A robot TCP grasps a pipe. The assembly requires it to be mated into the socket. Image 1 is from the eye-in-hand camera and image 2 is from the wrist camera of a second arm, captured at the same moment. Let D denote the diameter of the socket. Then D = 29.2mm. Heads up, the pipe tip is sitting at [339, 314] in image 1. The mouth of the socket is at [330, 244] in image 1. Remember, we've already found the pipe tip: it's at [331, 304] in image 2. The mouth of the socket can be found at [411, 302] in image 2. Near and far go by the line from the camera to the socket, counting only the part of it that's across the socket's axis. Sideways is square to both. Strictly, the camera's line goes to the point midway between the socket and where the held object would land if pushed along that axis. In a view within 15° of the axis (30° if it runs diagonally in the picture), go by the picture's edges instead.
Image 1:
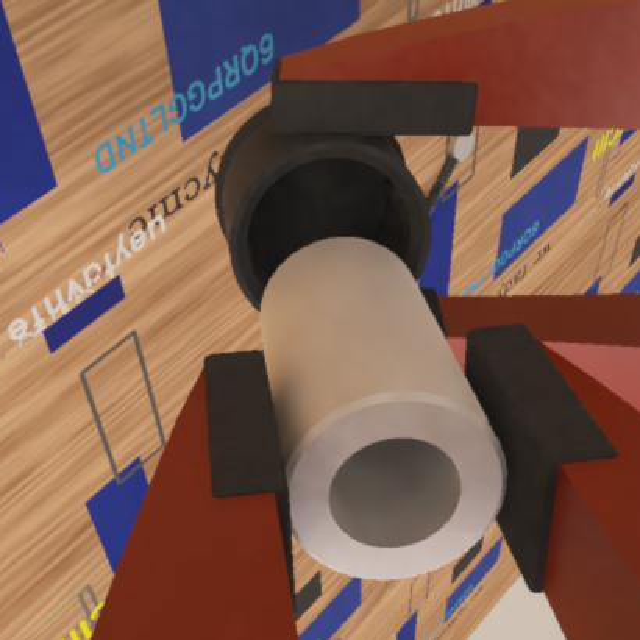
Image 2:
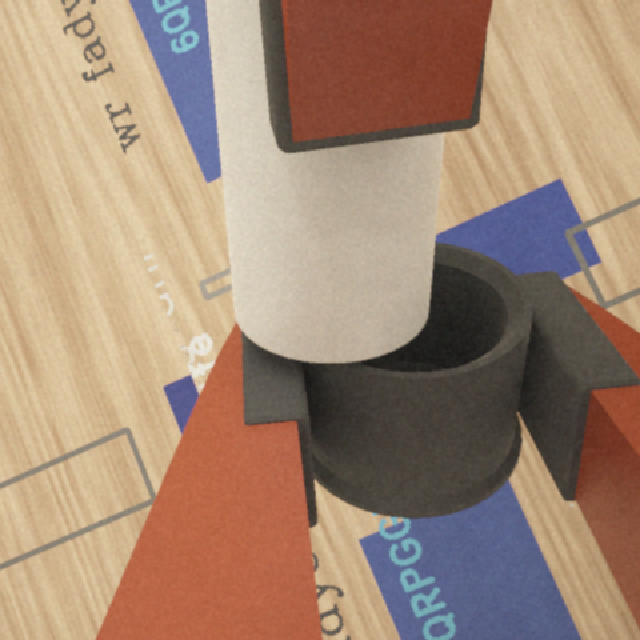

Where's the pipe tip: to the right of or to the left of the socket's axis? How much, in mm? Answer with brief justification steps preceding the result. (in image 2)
Tip at [331, 304], socket at [411, 302]
Gap along the axis ≈ 2.5 mm
Pushed straight in, it lands at [331, 317]
Its miss has a component of 79.8 px to the left
Scale that way ≈ 6.6 px/mm
Offset = 79.8 / 6.6 = 12.1 mm
So: left, 12.1 mm
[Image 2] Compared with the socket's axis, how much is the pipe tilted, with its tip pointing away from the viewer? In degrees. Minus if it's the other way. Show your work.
Tip at [331, 304]
20 mm back along its center line: [330, 179]
If it were straight, that would be at [324, 181]
The difference has a component of 2.8 px away from the viewer
At about 3.52 px/mm, that's 2.8 / 3.52 = 0.8 mm
Its rear end leans asin(0.8 / 20) = 2° that way, so its tip points toward the viewer
So: -2
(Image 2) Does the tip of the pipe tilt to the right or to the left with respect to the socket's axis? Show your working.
Tip at [331, 304]
20 mm back along its center line: [330, 179]
If it were straight, that would be at [324, 181]
The difference has a component of 5.7 px to the right
At about 7.49 px/mm, that's 5.7 / 7.49 = 0.8 mm
Its rear end leans asin(0.8 / 20) = 2° that way, so its tip points to the left
So: left
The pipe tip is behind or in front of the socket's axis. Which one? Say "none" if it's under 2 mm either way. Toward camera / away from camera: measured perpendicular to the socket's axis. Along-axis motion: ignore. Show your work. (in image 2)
Image 2: tip at [331, 304], socket at [411, 302]
Image 1: tip at [339, 314], socket at [330, 244]
Let g be the gap along the axis, d the offset away from image 2's camera, and s the offset to the right in image 2
s ≈ -12.1 mm
In image 2 it looks -0.5 mm out along the axis: 0.81 g + 0.58 d + 0.03 s = -0.5
In image 1 it looks -3.1 mm across the axis (right is positive): -0.86 d + 0.51 s = -3.1
Solving: g = 2.4 mm, d = -3.6 mm
So: in front
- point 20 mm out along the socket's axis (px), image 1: [349, 290]
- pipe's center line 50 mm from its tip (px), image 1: [384, 459]
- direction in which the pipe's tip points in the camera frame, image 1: [-0.02, -0.51, 0.86]
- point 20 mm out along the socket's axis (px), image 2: [415, 182]
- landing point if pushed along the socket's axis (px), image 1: [337, 308]
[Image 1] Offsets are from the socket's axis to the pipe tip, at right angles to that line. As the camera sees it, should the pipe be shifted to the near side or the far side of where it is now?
the near side
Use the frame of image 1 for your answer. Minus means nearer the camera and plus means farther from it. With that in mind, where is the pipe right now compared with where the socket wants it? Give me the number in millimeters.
+12.3 mm
